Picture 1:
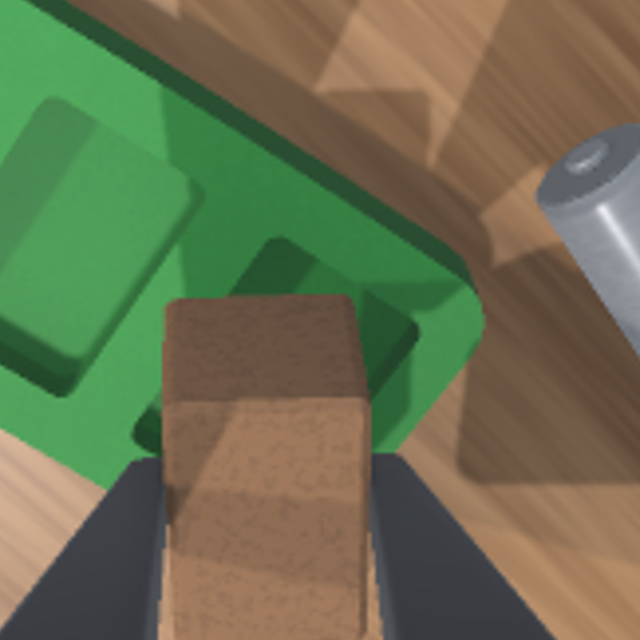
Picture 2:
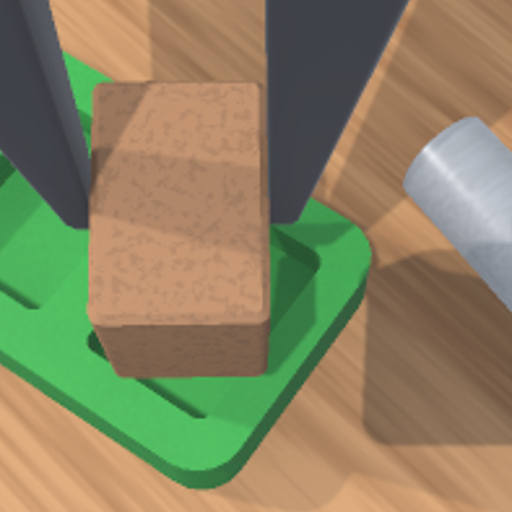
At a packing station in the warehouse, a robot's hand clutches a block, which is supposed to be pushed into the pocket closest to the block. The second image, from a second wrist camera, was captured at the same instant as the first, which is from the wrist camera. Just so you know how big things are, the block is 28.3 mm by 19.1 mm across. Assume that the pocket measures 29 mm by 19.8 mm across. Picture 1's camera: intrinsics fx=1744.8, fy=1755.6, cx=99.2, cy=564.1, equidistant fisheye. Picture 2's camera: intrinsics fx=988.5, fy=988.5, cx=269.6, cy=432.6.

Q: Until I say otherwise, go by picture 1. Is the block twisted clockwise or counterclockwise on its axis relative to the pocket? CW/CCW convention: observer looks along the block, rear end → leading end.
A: counterclockwise
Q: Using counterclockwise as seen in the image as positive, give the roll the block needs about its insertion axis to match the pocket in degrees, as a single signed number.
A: -36
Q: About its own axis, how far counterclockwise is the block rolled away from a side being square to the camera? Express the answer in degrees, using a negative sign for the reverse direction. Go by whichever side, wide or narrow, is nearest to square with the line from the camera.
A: -2
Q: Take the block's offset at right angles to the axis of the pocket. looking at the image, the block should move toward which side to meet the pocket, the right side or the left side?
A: the right side
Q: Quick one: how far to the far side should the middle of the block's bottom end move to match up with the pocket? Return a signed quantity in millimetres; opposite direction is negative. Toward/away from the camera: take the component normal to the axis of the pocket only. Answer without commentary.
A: 0
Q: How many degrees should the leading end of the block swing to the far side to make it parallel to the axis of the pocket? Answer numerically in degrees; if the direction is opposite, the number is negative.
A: +6
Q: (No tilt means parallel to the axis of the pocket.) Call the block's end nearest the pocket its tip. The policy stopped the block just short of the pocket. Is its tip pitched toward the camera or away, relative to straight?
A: Its tip is pitched toward the camera.
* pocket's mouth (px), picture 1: (274, 384)
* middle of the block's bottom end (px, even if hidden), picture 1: (261, 412)
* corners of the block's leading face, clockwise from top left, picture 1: (172, 302), (344, 297), (343, 514), (184, 519)
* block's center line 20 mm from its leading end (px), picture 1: (268, 524)
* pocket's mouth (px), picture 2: (205, 300)
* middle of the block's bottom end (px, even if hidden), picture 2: (190, 272)
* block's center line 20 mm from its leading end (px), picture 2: (179, 201)
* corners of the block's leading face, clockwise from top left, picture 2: (124, 178), (256, 176), (260, 371), (121, 373)
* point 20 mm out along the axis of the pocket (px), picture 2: (195, 223)
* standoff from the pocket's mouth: 7 mm
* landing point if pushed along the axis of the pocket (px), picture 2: (194, 298)
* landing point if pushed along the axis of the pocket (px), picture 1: (260, 382)
